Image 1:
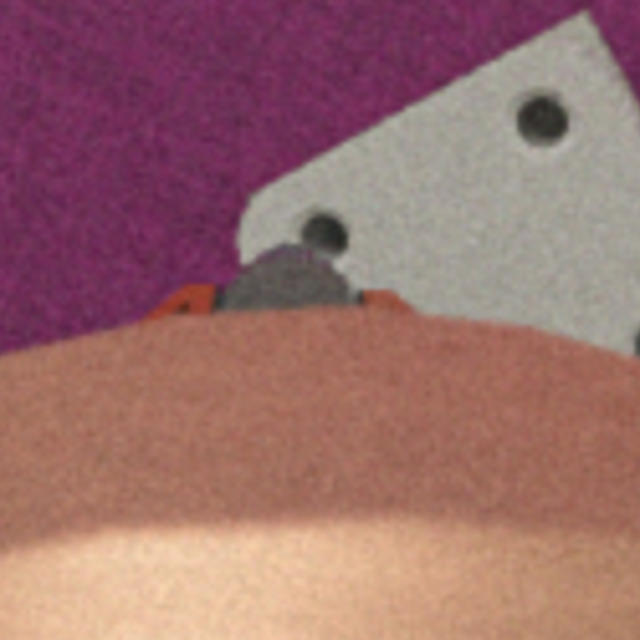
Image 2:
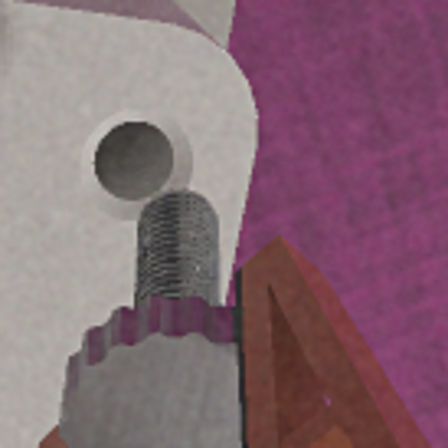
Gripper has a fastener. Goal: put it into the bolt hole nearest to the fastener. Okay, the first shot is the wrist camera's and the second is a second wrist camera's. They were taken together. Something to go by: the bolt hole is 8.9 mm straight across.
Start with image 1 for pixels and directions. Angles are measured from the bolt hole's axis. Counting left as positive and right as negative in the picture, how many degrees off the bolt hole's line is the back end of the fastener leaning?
-16.4°
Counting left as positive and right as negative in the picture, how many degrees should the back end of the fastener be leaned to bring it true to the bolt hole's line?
16.4°
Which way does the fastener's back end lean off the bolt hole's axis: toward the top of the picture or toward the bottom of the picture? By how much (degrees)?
1.1° down
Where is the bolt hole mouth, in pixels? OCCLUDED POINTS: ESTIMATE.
(321, 240)
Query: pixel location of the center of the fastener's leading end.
(287, 264)
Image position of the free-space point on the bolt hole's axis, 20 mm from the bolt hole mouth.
(290, 265)
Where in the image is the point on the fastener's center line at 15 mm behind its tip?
(288, 289)
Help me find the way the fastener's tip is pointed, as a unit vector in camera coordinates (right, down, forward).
[0.00, -0.29, 0.96]
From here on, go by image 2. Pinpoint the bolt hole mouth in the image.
(137, 165)
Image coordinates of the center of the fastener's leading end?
(178, 223)
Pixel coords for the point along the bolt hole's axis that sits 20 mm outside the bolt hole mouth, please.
(174, 223)
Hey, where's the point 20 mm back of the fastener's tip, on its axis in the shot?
(177, 338)
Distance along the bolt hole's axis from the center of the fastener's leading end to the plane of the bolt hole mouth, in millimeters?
20.4 mm
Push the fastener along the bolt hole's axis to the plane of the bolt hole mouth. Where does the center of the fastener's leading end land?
(140, 163)
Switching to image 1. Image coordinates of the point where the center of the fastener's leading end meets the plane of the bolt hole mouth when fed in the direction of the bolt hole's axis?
(319, 240)
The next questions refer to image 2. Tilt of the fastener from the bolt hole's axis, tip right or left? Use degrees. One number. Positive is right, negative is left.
11.5
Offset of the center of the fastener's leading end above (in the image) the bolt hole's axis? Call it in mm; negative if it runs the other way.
0.2
